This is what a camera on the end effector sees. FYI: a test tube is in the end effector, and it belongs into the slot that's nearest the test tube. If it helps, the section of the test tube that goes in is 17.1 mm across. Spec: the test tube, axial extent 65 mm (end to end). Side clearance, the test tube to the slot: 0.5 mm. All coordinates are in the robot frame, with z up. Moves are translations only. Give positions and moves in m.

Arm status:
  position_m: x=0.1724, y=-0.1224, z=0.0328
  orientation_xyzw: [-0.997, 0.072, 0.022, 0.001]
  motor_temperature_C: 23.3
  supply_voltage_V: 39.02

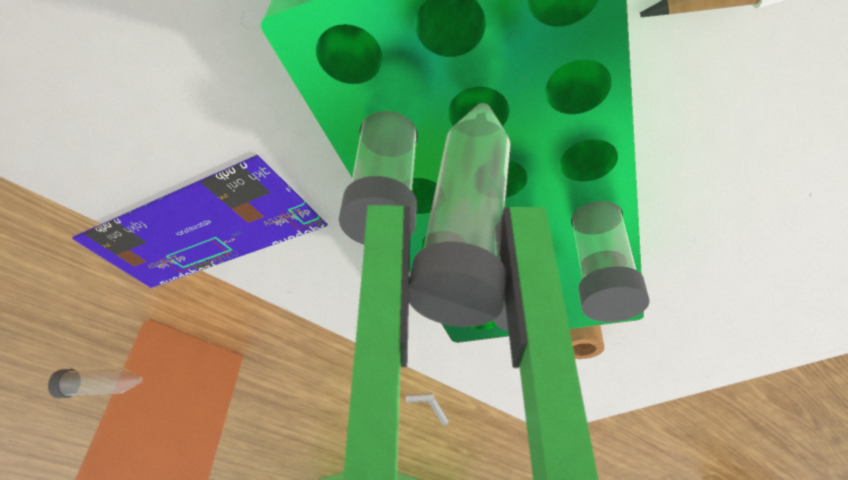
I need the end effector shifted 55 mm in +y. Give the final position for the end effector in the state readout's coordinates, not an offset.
x=0.1724, y=-0.0674, z=0.0328
